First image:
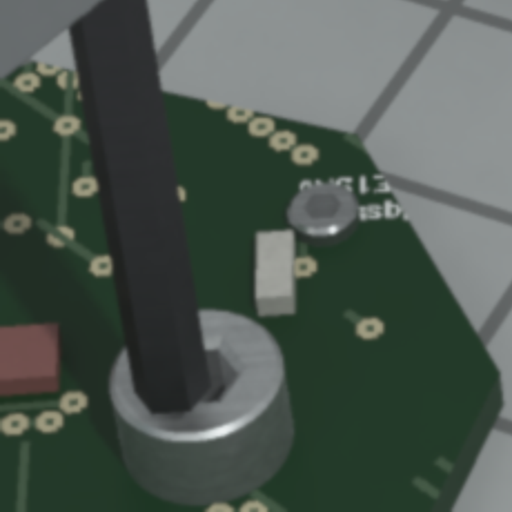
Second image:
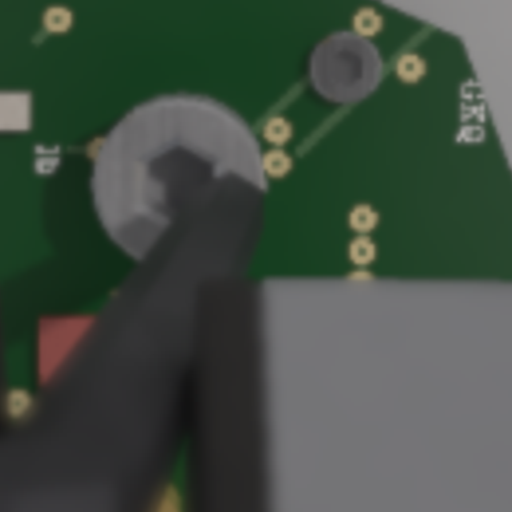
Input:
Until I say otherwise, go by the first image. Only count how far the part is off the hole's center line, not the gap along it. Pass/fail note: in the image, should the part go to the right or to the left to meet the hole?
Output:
To the right

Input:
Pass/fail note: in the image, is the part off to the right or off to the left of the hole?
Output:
Off to the left

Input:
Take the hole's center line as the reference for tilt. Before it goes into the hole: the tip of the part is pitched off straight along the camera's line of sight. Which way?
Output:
Toward the lens

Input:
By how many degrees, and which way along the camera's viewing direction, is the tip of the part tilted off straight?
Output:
4° toward the camera

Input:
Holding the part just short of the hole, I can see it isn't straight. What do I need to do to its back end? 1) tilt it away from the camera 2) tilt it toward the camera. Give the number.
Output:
2

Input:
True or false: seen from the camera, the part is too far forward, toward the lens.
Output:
True

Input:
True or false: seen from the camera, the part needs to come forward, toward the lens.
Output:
False

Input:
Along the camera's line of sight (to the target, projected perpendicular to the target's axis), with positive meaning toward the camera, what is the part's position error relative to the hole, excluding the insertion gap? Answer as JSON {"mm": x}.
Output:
{"mm": 3.5}
